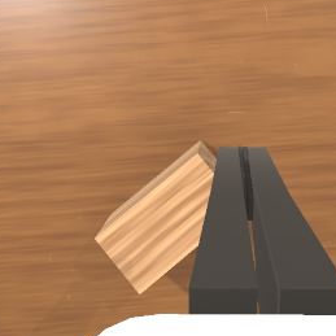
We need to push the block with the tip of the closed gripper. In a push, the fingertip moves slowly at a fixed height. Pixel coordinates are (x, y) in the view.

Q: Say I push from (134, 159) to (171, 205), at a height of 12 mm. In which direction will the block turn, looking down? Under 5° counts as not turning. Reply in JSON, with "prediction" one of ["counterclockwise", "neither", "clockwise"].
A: {"prediction": "neither"}
